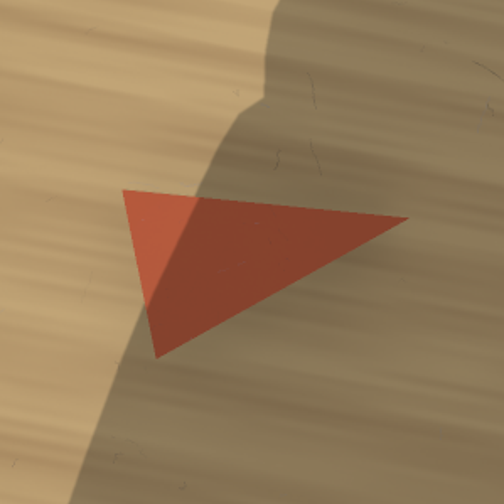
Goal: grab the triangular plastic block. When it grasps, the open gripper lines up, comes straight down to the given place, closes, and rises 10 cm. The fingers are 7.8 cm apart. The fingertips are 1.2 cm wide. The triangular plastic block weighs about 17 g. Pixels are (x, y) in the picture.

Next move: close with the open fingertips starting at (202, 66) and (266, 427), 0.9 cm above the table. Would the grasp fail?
No.
